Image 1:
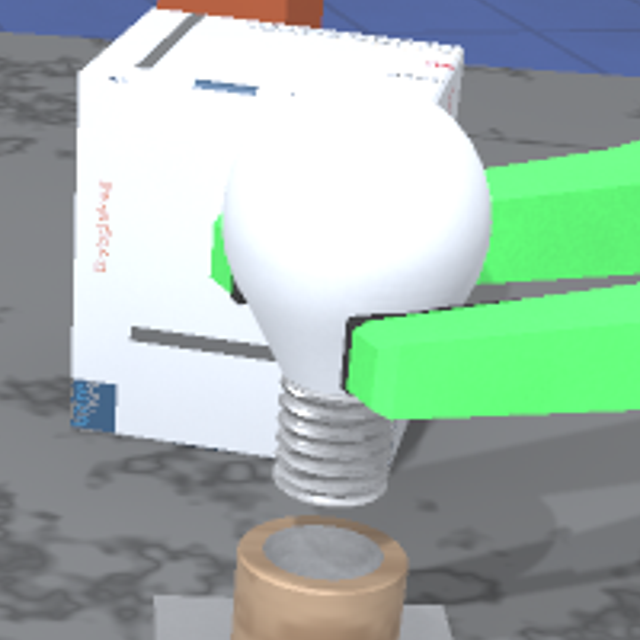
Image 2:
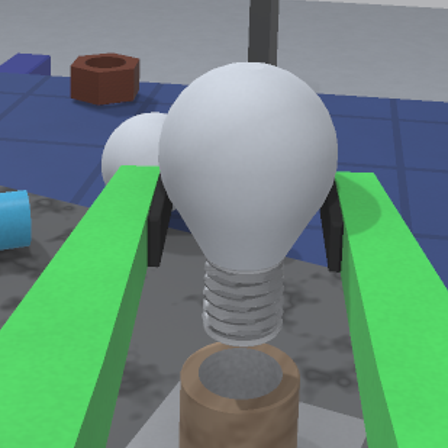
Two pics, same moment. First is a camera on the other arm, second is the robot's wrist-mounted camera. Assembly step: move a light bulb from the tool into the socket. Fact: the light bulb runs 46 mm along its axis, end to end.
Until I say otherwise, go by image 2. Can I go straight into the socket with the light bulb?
Yes. It's lined up and straight, so guide it straight in.
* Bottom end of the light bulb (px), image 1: (330, 483)
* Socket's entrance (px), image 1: (323, 552)
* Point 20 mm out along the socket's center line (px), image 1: (338, 396)
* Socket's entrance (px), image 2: (240, 372)
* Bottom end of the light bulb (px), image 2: (242, 325)
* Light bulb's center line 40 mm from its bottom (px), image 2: (250, 102)
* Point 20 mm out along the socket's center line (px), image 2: (244, 266)
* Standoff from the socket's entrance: 9.0 mm
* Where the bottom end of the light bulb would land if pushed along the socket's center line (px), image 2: (240, 372)
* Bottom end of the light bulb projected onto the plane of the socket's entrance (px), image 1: (323, 552)
